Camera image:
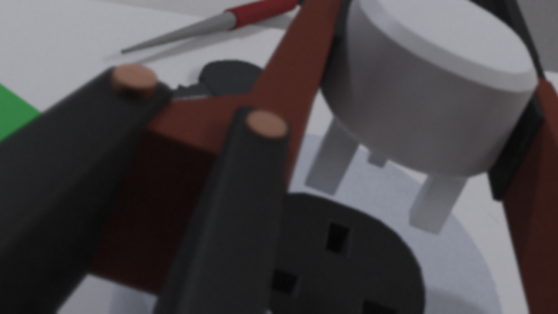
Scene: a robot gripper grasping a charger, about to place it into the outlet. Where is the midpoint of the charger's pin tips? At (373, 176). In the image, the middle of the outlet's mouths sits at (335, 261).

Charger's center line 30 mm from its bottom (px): (435, 54)
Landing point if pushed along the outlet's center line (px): (330, 263)
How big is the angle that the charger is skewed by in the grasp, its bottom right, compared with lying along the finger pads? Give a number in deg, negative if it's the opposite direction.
-1.0
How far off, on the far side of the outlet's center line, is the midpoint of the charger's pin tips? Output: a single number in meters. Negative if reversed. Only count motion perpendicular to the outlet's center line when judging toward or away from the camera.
-0.0013
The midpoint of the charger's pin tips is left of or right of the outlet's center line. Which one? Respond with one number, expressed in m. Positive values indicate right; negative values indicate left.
-0.0009
